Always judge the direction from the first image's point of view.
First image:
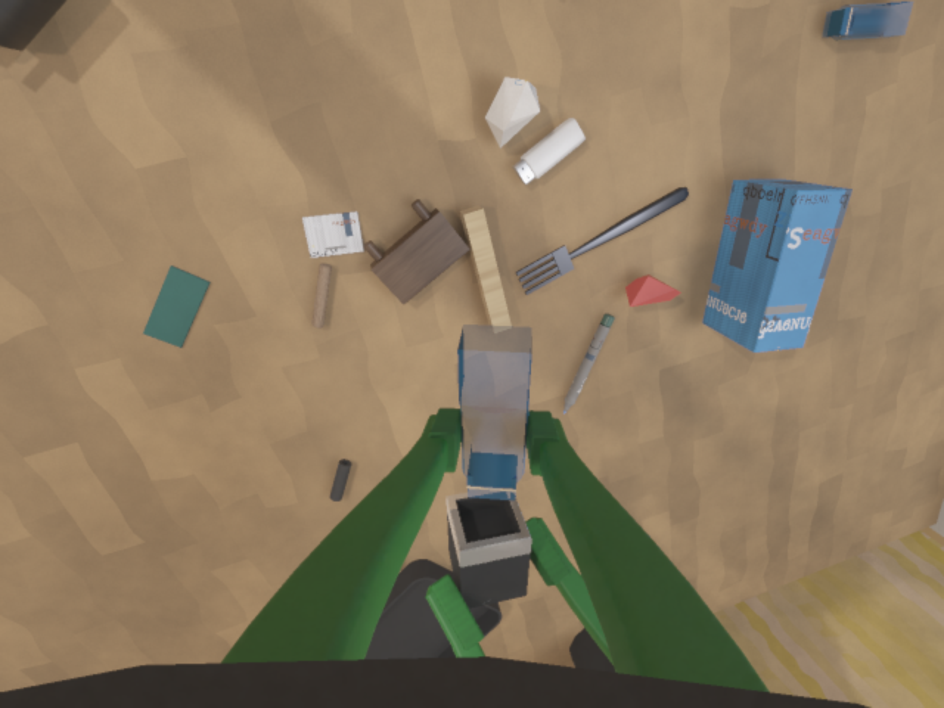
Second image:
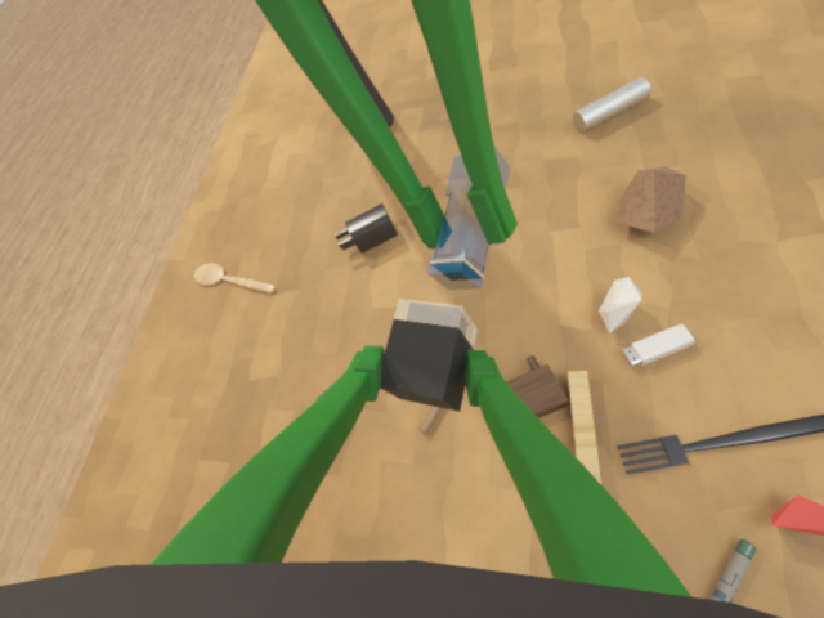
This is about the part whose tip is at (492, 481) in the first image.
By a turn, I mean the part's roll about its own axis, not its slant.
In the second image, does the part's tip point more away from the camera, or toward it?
toward
